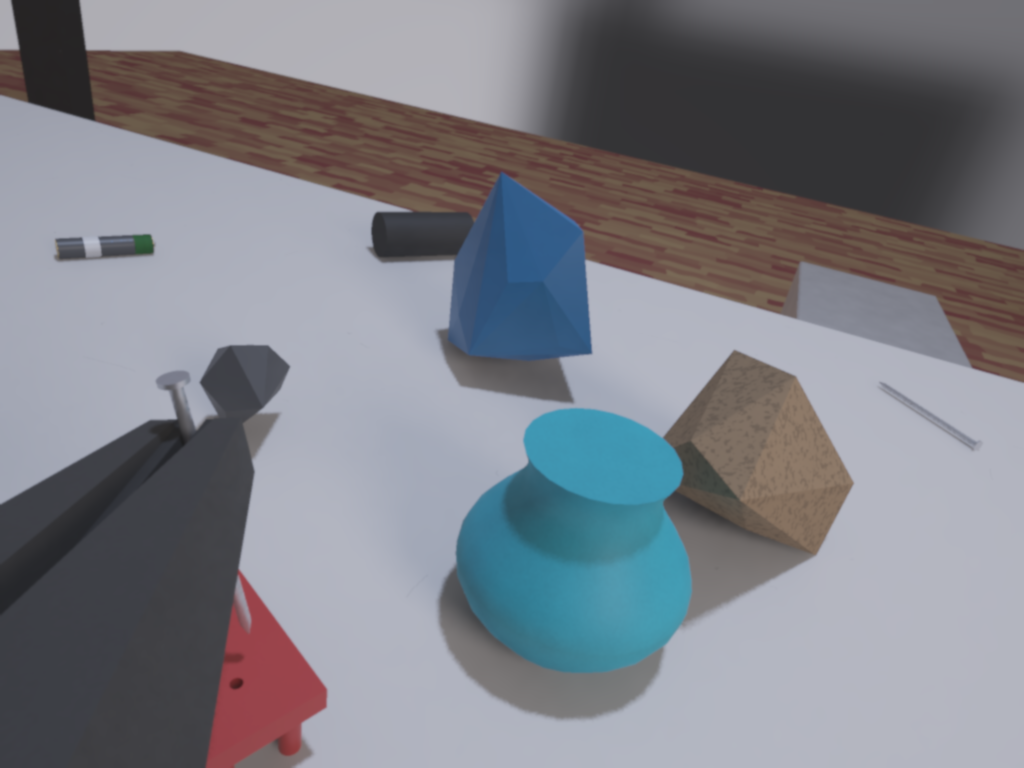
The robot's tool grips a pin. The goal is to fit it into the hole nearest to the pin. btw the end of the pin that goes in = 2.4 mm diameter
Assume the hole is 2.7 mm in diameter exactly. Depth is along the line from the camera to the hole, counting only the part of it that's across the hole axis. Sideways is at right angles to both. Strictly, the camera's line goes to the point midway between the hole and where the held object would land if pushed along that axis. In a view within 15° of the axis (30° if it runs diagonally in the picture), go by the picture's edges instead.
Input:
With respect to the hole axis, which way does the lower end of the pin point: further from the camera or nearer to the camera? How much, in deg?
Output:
5 degrees nearer

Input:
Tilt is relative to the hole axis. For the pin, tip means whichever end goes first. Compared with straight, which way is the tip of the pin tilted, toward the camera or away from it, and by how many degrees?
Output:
Toward the camera, 5°

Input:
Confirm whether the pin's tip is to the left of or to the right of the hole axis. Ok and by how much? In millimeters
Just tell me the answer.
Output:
2.8 mm right

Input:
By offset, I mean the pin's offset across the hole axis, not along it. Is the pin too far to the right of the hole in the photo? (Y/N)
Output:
Y

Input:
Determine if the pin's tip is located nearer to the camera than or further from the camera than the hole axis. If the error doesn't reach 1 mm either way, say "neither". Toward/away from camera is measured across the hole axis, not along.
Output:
further

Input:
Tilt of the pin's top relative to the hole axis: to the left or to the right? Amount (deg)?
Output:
10 degrees left

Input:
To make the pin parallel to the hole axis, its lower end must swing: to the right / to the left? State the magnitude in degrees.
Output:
10 degrees left

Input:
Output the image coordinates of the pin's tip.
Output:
[248, 633]

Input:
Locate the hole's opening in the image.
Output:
[236, 683]

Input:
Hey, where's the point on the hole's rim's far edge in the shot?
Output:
[236, 677]

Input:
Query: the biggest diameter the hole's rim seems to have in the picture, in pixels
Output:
15

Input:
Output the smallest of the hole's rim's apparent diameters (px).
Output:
11

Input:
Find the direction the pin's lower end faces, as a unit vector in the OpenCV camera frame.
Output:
[0.03, 0.89, 0.46]

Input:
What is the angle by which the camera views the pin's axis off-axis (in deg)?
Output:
46

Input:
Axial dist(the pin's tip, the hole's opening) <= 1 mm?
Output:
no

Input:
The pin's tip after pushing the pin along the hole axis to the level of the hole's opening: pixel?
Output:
[249, 655]
